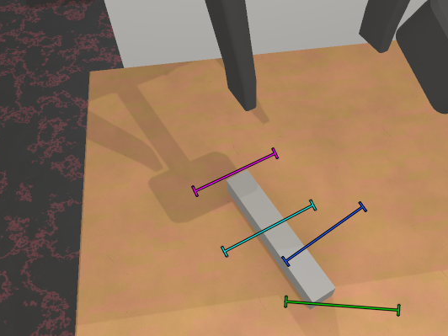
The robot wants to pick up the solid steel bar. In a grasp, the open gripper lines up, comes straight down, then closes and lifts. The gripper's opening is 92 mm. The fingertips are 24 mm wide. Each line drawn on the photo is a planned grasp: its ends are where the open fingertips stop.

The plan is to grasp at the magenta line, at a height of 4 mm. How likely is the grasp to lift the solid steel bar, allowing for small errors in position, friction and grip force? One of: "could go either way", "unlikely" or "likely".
unlikely
